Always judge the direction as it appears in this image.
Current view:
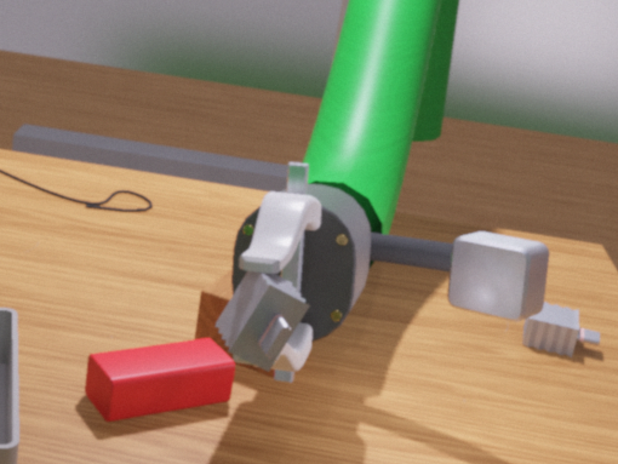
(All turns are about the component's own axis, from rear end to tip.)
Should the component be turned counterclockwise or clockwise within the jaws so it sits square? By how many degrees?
counterclockwise, 27°
